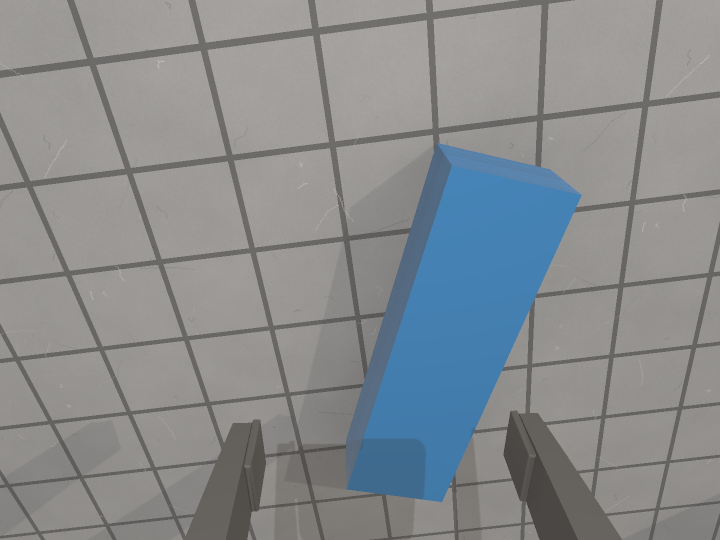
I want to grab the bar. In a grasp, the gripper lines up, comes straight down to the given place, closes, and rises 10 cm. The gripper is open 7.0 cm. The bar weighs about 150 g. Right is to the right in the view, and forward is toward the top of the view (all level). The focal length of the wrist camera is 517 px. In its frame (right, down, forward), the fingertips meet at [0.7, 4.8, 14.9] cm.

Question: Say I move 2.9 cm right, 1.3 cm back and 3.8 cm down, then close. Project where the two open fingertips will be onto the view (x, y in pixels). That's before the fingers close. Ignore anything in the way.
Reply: [360, 385] and [550, 379]

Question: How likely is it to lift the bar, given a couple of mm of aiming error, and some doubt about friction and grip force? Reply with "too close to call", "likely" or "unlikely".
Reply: unlikely

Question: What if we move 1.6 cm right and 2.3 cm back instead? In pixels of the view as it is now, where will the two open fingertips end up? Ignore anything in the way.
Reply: [323, 493] and [548, 485]

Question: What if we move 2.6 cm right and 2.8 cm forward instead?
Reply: [353, 359] and [616, 350]

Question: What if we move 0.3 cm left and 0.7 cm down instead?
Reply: [256, 424] and [490, 416]

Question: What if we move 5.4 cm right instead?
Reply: [450, 435] and [687, 427]

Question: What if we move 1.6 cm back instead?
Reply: [268, 480] and [499, 471]

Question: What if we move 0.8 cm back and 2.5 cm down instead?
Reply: [275, 401] and [482, 395]
